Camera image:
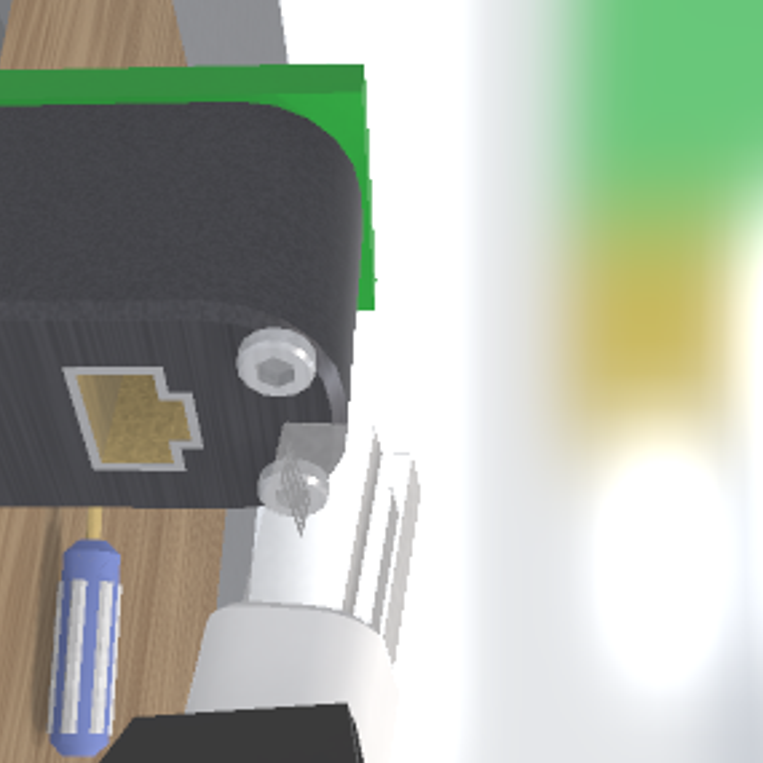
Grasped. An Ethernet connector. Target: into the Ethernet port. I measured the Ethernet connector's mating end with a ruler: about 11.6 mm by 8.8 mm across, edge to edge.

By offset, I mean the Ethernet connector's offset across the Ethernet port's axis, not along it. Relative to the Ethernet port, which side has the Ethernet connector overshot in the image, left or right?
Right
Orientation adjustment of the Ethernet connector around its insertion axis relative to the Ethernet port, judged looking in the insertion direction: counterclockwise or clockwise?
clockwise
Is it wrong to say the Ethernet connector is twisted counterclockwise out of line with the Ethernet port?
No
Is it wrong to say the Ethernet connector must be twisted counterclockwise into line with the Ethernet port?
Yes
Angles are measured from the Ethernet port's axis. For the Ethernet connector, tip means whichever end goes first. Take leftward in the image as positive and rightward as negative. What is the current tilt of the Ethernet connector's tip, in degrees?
-4°
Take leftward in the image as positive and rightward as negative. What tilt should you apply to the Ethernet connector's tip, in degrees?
4°
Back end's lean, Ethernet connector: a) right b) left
b
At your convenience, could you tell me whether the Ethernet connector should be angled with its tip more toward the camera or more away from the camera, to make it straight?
Away
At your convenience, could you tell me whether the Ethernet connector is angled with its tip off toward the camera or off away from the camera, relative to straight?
Toward
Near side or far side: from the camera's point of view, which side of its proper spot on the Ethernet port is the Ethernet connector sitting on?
Near side
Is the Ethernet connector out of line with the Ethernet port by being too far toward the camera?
Yes
